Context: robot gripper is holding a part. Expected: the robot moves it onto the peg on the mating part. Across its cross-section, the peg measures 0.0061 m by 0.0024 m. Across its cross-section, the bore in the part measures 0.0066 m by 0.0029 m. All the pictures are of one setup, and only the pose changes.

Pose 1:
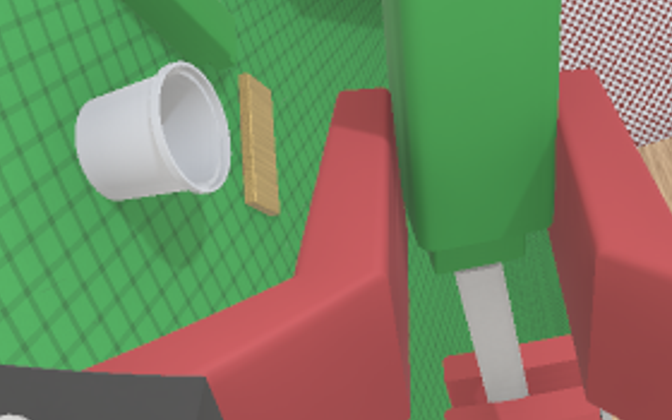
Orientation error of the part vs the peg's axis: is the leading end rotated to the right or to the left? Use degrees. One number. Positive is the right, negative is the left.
-8

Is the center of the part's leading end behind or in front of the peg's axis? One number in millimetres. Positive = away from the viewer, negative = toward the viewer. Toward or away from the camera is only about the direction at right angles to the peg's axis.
0

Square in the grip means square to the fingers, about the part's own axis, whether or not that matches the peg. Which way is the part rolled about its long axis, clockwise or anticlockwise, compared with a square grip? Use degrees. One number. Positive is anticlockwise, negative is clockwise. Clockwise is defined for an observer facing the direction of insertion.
11

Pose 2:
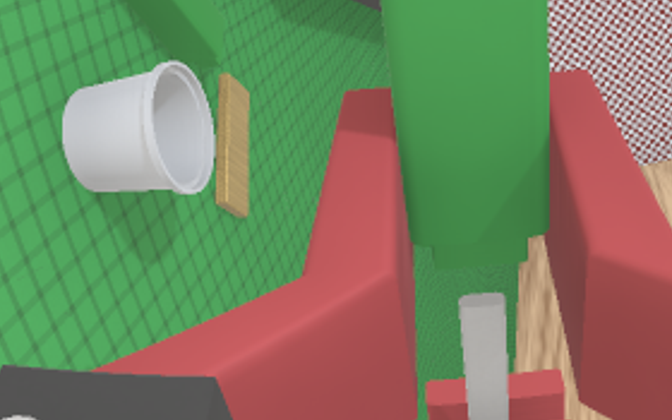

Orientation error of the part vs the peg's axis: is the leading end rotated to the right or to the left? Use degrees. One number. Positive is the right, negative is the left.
0

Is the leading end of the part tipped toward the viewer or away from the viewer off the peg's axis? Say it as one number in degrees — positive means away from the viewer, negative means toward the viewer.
0

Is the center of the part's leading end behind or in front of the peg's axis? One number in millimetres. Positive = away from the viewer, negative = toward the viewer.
0

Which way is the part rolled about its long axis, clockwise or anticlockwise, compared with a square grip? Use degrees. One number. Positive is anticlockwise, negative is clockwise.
0

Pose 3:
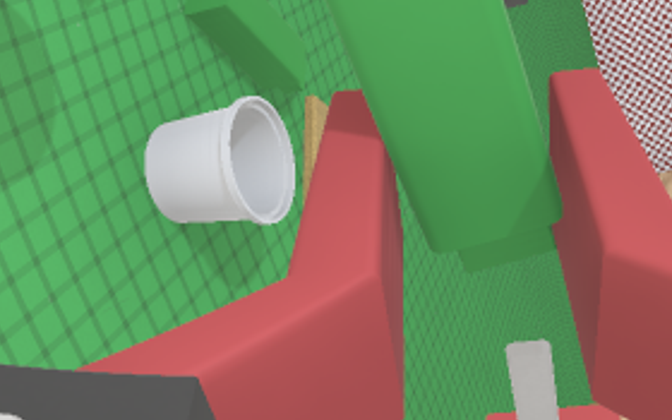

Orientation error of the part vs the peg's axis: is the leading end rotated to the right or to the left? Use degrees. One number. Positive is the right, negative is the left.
8

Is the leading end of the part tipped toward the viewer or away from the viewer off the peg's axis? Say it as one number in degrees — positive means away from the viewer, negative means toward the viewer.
0

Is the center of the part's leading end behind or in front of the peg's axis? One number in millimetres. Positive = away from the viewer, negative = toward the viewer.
2

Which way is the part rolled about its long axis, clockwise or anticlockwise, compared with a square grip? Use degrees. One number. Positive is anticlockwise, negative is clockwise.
0

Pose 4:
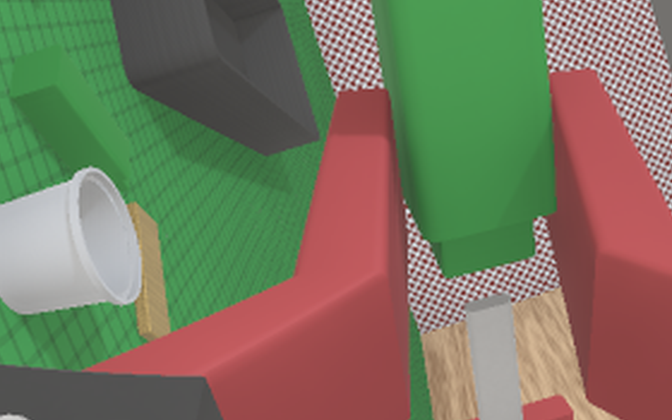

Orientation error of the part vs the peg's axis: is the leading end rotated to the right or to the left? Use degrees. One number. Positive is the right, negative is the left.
0

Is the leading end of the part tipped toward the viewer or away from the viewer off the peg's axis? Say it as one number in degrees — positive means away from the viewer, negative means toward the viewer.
0

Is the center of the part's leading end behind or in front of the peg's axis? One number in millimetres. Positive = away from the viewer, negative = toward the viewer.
0

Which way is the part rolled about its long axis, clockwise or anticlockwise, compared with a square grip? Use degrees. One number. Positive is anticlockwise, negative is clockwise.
13

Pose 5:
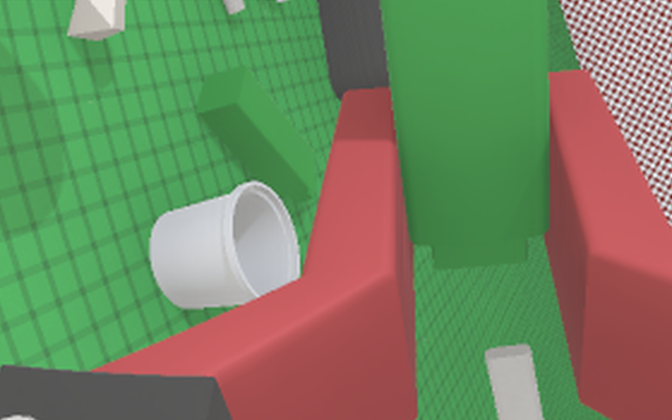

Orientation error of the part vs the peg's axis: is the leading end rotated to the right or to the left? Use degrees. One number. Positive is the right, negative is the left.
-6

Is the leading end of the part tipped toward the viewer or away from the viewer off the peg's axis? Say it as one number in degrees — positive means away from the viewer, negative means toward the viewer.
13

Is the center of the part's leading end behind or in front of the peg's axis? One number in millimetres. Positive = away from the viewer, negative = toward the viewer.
1

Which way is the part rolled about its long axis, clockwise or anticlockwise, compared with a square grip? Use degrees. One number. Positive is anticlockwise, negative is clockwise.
-1

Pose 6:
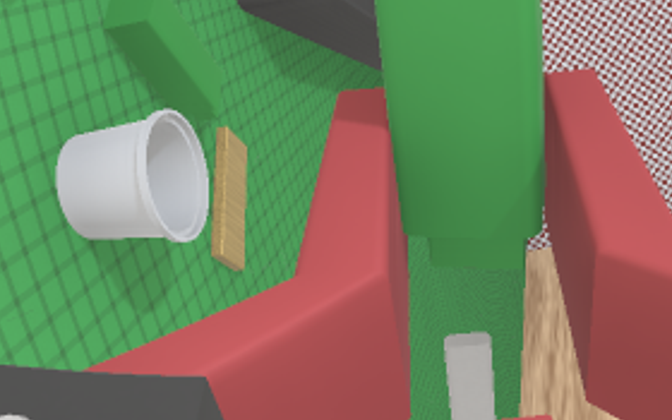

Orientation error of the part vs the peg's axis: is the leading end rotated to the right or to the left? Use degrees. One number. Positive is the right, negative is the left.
0

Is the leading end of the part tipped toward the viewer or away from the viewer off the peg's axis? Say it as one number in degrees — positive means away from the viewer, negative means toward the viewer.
0

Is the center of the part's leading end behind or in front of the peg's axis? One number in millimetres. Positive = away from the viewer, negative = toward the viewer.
2

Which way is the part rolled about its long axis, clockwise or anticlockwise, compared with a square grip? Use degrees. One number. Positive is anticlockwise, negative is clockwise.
-10

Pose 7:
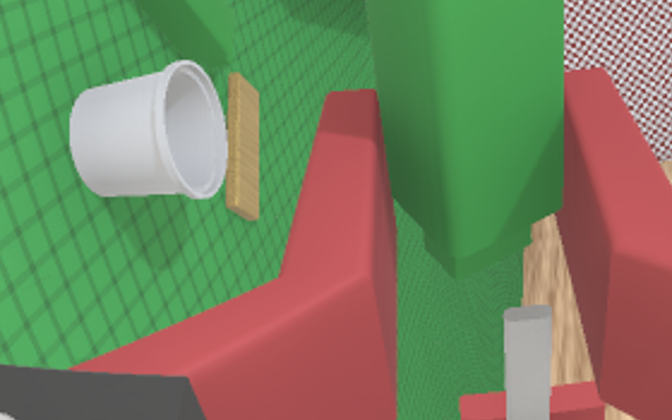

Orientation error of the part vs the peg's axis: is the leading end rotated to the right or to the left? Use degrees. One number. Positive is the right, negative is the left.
0

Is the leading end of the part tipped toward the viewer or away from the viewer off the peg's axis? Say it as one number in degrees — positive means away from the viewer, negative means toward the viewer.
0

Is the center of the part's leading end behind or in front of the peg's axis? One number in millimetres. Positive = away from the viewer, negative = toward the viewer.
6

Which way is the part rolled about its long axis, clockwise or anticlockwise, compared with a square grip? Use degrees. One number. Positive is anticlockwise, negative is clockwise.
29

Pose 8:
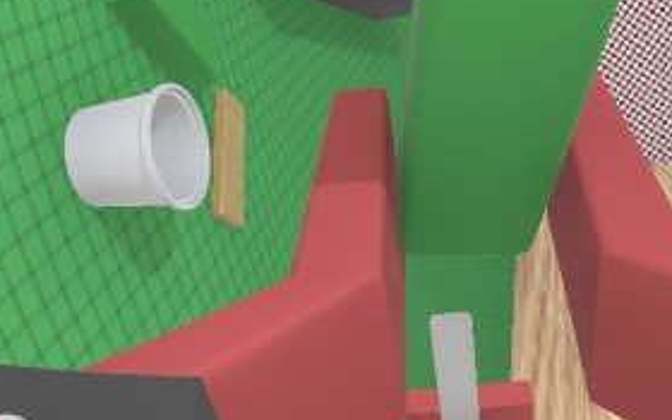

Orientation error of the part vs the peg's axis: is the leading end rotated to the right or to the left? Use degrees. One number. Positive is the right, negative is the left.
-9

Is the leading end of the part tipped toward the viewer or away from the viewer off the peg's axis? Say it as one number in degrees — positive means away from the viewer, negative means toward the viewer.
18

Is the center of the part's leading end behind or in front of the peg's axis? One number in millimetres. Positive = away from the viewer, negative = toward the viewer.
-2

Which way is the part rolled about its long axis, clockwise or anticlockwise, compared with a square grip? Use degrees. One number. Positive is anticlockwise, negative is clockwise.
-1
